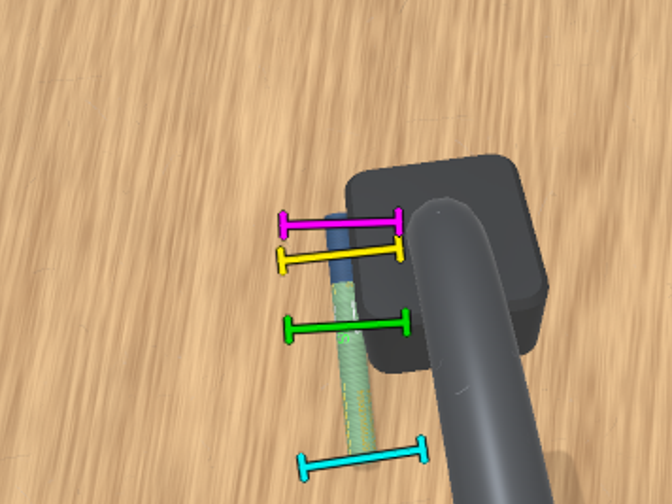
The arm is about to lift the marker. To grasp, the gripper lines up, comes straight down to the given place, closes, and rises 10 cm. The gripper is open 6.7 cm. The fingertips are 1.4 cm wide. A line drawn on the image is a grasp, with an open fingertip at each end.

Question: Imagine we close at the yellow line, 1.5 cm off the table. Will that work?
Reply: No.
